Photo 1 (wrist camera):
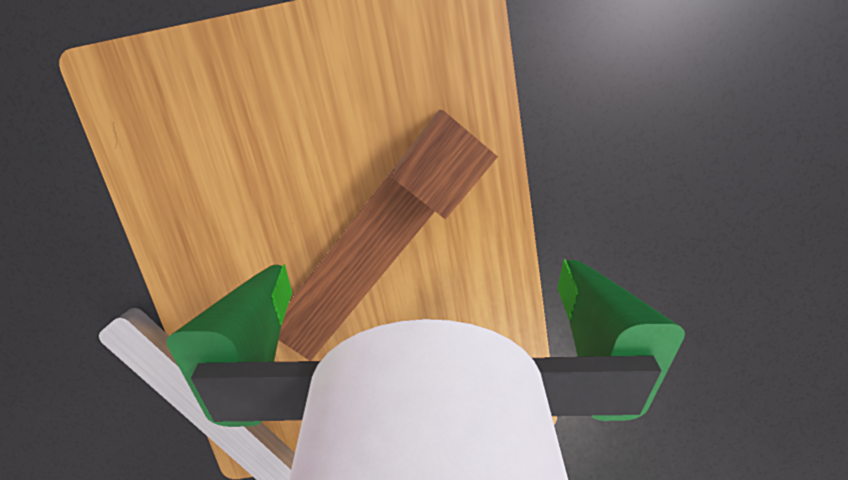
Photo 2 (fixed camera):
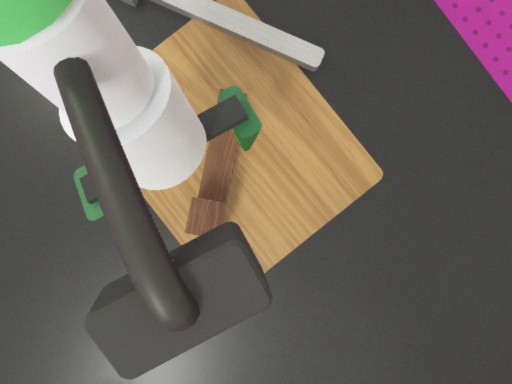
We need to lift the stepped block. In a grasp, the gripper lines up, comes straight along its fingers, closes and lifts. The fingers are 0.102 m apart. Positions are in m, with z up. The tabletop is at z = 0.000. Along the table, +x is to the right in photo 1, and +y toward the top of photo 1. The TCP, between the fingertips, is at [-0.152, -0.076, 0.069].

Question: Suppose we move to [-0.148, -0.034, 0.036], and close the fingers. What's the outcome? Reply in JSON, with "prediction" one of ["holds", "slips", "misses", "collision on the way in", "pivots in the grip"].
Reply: {"prediction": "holds"}

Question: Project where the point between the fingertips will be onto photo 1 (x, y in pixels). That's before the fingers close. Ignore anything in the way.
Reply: [434, 153]

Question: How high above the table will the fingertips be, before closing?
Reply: 0.036 m

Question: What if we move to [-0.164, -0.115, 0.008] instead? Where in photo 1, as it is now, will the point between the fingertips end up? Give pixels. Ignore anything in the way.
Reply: [401, 301]

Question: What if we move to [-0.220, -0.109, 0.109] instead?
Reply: [208, 423]
